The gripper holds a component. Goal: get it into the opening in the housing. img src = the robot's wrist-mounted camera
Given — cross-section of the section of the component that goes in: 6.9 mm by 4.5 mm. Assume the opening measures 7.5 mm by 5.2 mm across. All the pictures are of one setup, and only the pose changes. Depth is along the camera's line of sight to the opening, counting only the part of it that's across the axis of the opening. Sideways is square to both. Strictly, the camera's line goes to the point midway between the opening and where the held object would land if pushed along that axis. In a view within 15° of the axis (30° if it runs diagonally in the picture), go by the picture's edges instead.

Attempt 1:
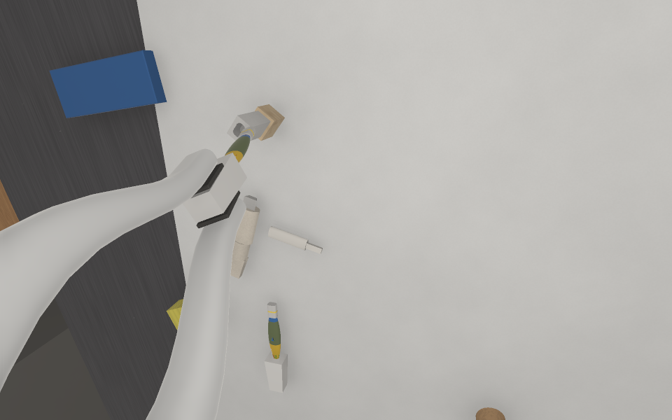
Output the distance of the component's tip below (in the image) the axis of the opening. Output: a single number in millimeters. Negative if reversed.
2
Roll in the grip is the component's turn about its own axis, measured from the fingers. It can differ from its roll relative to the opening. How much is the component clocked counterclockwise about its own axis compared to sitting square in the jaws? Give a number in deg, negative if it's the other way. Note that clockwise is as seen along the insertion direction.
0
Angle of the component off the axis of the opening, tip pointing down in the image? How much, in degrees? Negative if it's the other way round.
-14
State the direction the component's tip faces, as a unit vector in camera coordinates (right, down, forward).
[0.01, -0.51, 0.86]

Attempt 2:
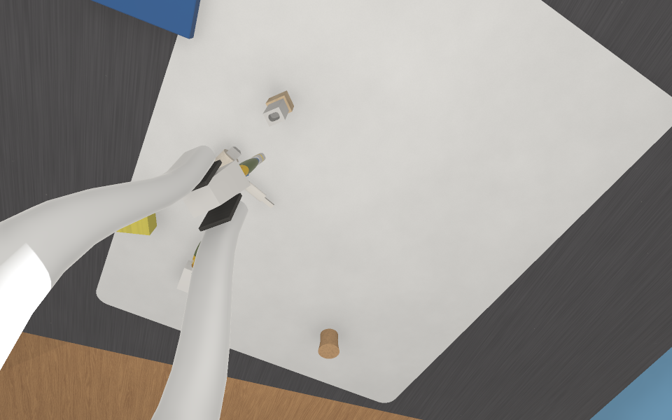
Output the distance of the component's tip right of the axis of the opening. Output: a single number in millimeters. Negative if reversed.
3
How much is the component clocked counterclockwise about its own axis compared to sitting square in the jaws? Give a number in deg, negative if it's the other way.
4
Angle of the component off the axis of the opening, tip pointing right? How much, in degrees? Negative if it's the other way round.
9
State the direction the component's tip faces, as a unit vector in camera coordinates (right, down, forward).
[0.07, -0.31, 0.95]

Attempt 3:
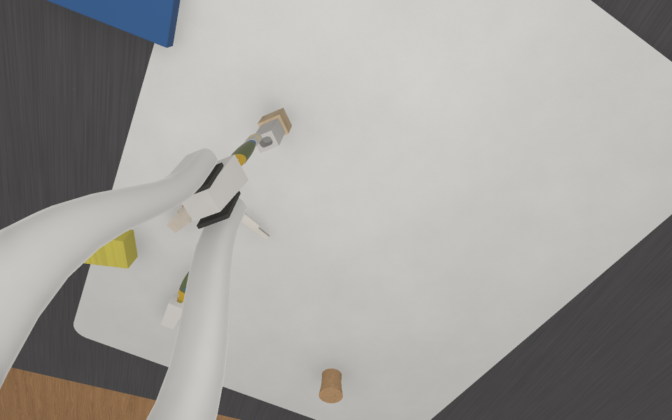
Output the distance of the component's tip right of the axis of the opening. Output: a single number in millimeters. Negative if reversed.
-6
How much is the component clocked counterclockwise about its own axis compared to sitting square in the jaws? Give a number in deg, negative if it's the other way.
0
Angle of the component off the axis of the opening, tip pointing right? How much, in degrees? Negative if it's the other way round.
2
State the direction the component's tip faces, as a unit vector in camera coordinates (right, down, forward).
[0.06, -0.47, 0.88]

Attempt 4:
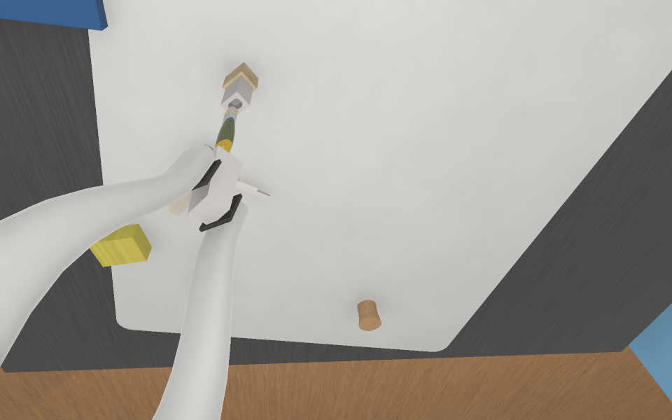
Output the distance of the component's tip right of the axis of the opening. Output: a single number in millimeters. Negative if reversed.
-1
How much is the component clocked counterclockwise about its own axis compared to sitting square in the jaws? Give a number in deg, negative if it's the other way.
20
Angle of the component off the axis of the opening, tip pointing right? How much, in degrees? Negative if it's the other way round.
-1
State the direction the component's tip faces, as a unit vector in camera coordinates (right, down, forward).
[-0.11, -0.64, 0.76]

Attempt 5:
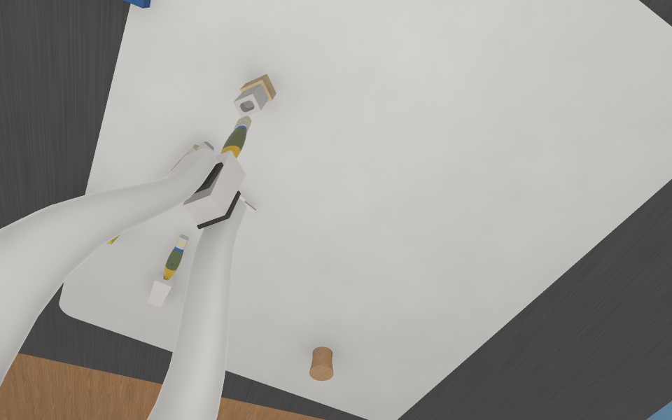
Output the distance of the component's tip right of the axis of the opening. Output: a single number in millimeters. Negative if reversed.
1
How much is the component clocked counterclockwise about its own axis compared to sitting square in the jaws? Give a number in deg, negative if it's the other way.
0
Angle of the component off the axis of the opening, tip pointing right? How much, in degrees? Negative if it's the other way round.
-2
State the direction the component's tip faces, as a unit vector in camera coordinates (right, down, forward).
[-0.01, -0.59, 0.81]

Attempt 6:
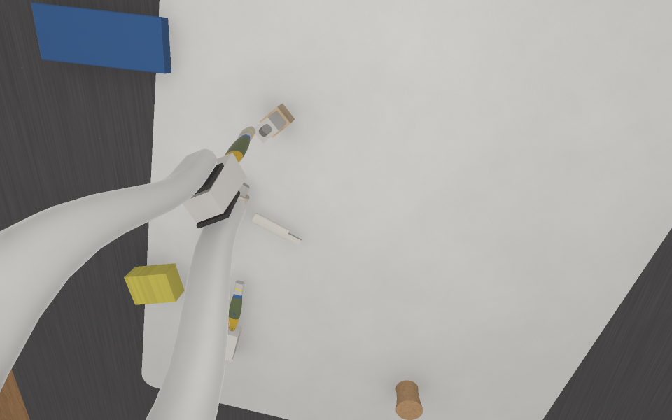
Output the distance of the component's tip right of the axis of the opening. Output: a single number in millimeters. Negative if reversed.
-4
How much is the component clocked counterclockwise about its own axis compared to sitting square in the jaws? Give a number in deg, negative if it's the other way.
0
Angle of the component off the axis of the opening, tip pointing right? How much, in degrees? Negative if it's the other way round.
-4
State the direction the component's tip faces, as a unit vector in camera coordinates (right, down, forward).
[0.01, -0.51, 0.86]

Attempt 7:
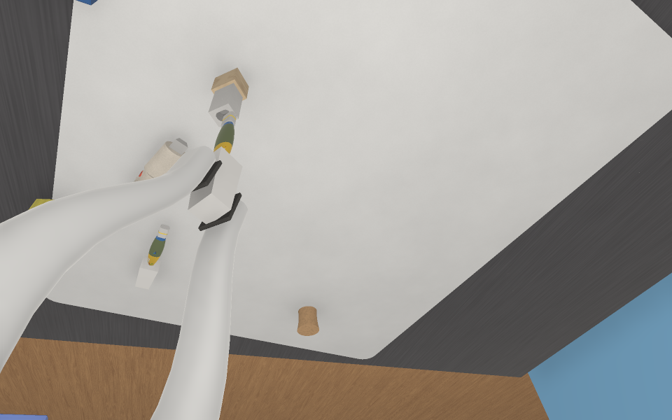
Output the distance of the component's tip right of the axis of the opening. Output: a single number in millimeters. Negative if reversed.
3
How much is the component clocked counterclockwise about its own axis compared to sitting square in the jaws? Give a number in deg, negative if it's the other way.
13
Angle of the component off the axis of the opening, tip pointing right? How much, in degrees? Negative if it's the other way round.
0
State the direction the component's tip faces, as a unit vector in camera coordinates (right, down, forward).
[-0.13, -0.61, 0.79]

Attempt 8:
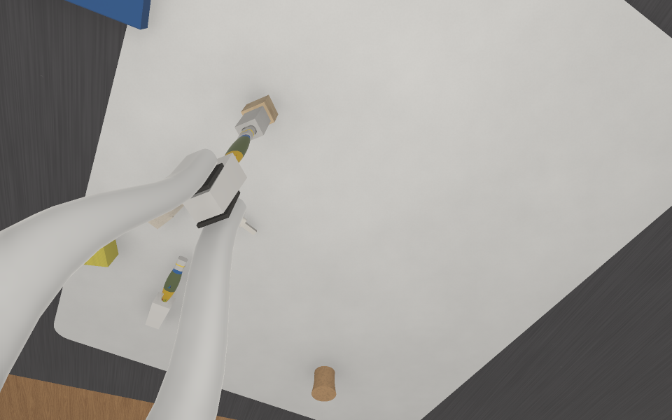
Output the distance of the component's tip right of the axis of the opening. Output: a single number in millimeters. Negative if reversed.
0
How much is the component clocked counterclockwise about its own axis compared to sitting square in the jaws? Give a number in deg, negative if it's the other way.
0
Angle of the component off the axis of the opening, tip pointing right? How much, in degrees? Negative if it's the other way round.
0
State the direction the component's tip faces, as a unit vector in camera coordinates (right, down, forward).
[0.01, -0.51, 0.86]
